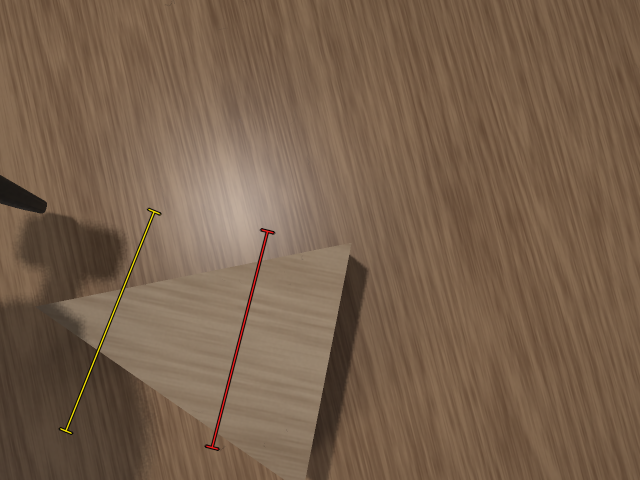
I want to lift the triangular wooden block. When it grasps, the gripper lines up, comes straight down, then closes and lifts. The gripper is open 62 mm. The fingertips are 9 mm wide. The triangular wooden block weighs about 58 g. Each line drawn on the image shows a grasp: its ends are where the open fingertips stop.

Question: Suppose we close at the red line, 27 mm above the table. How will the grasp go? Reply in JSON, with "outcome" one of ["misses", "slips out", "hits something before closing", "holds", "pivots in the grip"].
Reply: {"outcome": "holds"}

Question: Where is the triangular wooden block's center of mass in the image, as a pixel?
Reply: (238, 341)
